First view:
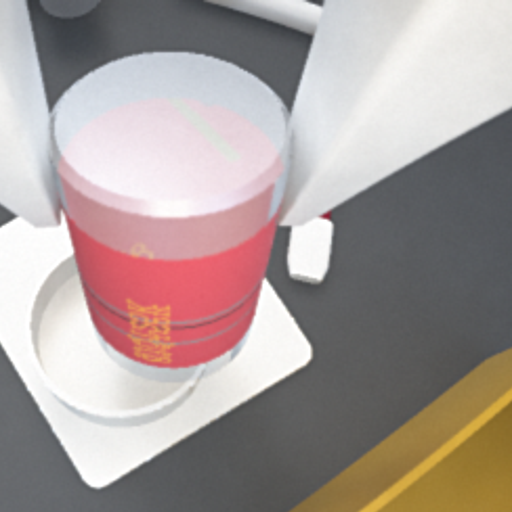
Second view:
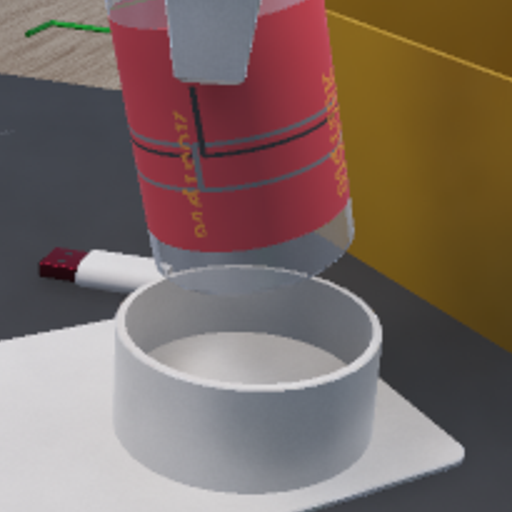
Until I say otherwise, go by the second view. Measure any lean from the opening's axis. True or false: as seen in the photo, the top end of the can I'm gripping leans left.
True
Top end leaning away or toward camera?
toward
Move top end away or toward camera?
away
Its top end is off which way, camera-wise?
Toward the camera.
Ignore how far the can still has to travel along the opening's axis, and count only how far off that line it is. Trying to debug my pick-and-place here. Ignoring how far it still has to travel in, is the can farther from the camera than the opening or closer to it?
Farther
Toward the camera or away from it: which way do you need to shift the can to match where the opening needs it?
Toward
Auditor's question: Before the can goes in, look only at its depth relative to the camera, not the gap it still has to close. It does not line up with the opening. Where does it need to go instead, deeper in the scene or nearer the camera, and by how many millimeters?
Nearer the camera, 16.0 mm
